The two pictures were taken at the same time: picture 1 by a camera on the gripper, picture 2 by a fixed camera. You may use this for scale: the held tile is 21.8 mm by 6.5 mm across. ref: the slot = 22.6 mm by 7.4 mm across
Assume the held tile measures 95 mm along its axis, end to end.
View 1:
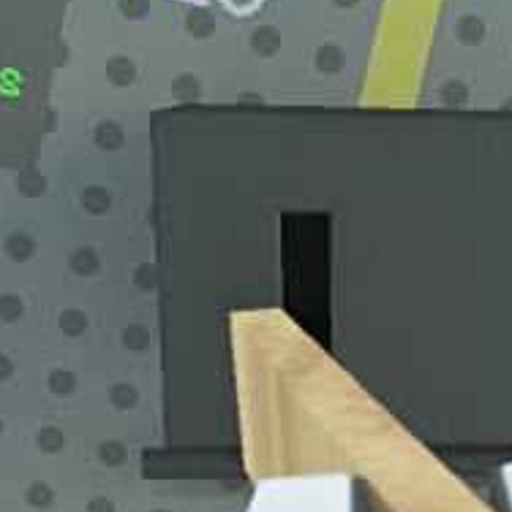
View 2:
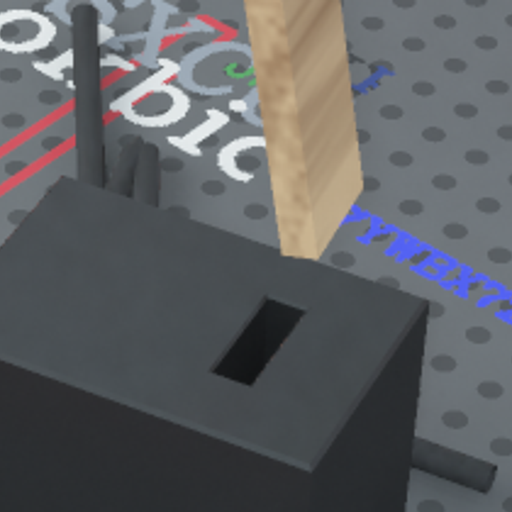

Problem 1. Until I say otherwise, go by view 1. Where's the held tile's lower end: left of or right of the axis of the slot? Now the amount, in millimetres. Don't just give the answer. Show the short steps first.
Tip at (261, 389), slot at (306, 290)
Gap along the axis ≈ 21.0 mm
Pushed straight in, it lands at (266, 358)
Its miss has a component of 42.8 px left
Scale that way ≈ 6.71 px/mm
Offset = 42.8 / 6.71 = 6.4 mm
So: Left, 6.4 mm

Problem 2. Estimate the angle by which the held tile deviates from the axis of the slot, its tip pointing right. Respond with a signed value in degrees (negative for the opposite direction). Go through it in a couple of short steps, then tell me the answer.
Tip at (261, 389)
30 mm back along its center line: (303, 446)
If it were straight, that would be at (252, 447)
The difference has a component of 50.8 px right
At about 8.75 px/mm, that's 50.8 / 8.75 = 5.8 mm
Its tail end leans asin(5.8 / 30) = 11° that way, so its tip points left
So: -11

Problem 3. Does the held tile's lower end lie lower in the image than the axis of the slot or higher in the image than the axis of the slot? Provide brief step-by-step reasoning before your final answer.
Tip at (261, 389), slot at (306, 290)
Gap along the axis ≈ 21.0 mm
Pushed straight in, it lands at (266, 358)
Its miss has a component of 66.6 px down in the image
Scale that way ≈ 6.57 px/mm
Offset = 66.6 / 6.57 = 10.1 mm
So: Lower

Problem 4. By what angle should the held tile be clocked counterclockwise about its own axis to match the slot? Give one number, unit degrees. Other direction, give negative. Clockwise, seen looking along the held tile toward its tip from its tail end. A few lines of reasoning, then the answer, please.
Across its tip, its midline runs from (237, 391) to (285, 386)
Matched to the slot, that would run from (237, 390) to (285, 388)
So it's rolled about 4° counterclockwise
So: -4
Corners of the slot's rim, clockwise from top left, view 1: (280, 213), (330, 214), (332, 364), (283, 364)
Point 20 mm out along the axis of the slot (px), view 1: (305, 313)
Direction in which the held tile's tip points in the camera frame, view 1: [-0.31, -0.29, 0.91]
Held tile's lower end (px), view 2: (323, 221)
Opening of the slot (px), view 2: (259, 339)
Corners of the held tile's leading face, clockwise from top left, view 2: (328, 184), (363, 188), (318, 260), (282, 256)
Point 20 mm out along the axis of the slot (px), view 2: (264, 249)
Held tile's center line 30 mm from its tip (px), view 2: (302, 68)
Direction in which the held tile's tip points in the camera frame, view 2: [0.13, 0.72, 0.68]
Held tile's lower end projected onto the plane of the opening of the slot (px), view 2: (316, 316)

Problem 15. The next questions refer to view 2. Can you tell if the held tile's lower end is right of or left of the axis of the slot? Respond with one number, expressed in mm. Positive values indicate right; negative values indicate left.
9.6
